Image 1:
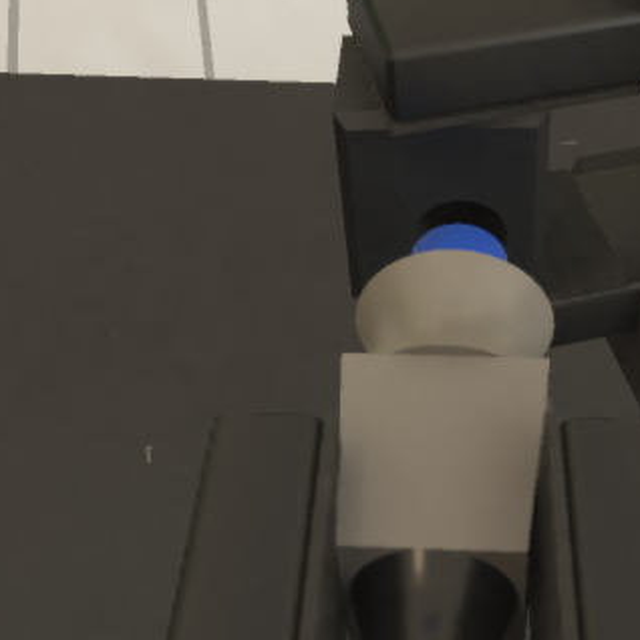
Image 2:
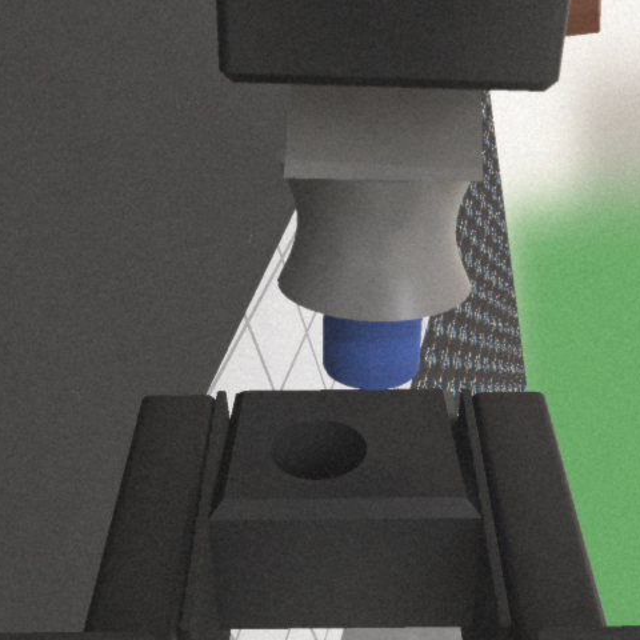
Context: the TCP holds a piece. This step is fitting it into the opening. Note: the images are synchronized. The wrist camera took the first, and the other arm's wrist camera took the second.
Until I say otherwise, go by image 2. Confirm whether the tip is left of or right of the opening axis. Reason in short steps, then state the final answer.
Tip at [370, 367], opening at [318, 448]
Gap along the axis ≈ 9.9 mm
Pushed straight in, it lands at [370, 447]
Its miss has a component of 51.8 px right
Scale that way ≈ 9.39 px/mm
Offset = 51.8 / 9.39 = 5.5 mm
So: right
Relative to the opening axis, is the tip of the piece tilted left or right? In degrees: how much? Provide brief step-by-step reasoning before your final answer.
Tip at [370, 367]
20 mm back along its center line: [377, 173]
If it were straight, that would be at [372, 176]
The difference has a component of 5.7 px right
At about 11.0 px/mm, that's 5.7 / 11.0 = 0.5 mm
Its tail end leans asin(0.5 / 20) = 1° that way, so its tip points left
So: left, 1°
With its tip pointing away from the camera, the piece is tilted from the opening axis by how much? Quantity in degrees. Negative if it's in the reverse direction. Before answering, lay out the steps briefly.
If it were straight, the piece would be seen about 59° from end-on
It's seen about 62° from end-on
Its tail end leans 62 - 59 = 3° away from the camera, so its tip points towards the camera
So: -3
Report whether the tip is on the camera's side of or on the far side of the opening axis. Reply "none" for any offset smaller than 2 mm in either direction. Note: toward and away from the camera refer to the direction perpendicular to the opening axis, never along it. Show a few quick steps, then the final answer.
Image 2: tip at [370, 367], opening at [318, 448]
Image 1: tip at [459, 260], opening at [460, 237]
Let g be the gap along the axis, d the offset away from image 2's camera, and s the offset to the right in image 2
s ≈ 5.5 mm
In image 2 it looks 7.9 mm out along the axis: 0.8 g + 0.6 d - 0.02 s = 7.9
In image 1 it looks -0.1 mm across the axis (right is positive): -1.0 d - 0.01 s = -0.1
Solving: g = 10.0 mm, d = 0.0 mm
So: none
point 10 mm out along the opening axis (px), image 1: [460, 299]
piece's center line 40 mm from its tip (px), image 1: [433, 602]
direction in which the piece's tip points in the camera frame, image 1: [0.06, -0.66, 0.74]
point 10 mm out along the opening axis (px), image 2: [316, 367]
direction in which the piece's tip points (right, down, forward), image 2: [-0.02, 0.92, 0.38]
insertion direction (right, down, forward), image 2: [0.00, 0.91, 0.42]
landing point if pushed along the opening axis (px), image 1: [459, 198]
